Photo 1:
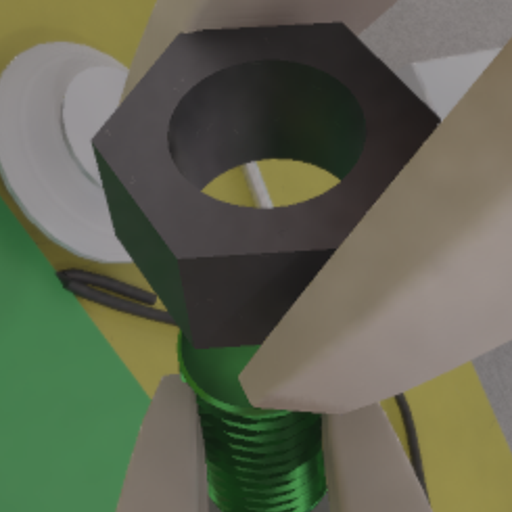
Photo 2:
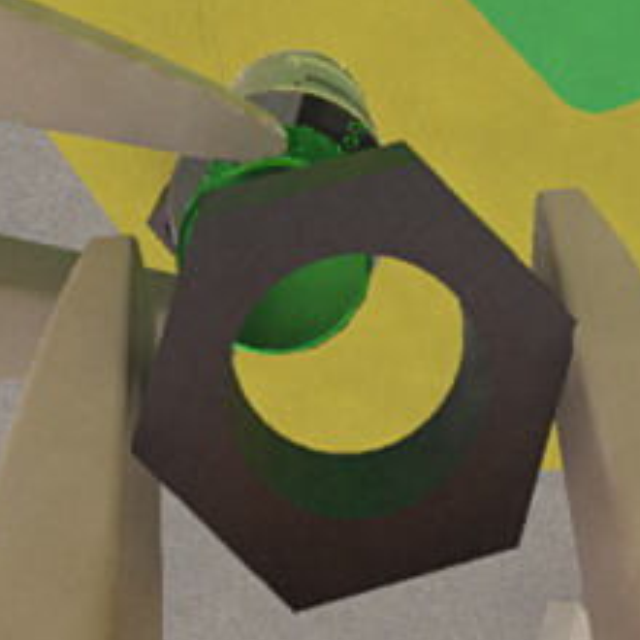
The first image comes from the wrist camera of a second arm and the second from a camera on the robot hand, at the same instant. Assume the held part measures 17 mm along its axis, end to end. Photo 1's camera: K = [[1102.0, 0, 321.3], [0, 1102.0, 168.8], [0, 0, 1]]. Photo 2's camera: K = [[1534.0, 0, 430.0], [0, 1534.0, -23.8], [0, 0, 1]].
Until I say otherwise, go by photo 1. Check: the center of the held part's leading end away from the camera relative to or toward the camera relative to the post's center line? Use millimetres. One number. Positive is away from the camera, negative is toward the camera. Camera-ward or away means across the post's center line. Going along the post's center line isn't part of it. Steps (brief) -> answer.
Leading end at (274, 227), post at (255, 339)
Gap along the axis ≈ 11.8 mm
Pushed straight on, it lands at (277, 281)
Its miss has a component of 55.6 px away from the camera
Scale that way ≈ 6.96 px/mm
Offset = 55.6 / 6.96 = 8.0 mm
=> 8.0
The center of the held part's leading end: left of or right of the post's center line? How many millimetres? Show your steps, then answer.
Leading end at (274, 227), post at (255, 339)
Gap along the axis ≈ 11.8 mm
Pushed straight on, it lands at (277, 281)
Its miss has a component of 26.2 px right
Scale that way ≈ 8.13 px/mm
Offset = 26.2 / 8.13 = 3.2 mm
=> right, 3.2 mm
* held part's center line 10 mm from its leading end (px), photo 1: (270, 172)
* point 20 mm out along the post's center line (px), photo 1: (246, 244)
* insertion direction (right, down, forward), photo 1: [0.00, 0.63, 0.78]
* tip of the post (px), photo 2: (274, 258)
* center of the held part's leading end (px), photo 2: (348, 337)
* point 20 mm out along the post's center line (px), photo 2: (267, 300)
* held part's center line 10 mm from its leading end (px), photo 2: (353, 364)
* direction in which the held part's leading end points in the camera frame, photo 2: [-0.10, 0.00, 0.99]
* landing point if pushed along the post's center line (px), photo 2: (345, 309)
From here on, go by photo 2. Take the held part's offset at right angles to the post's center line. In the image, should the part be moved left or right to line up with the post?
Left
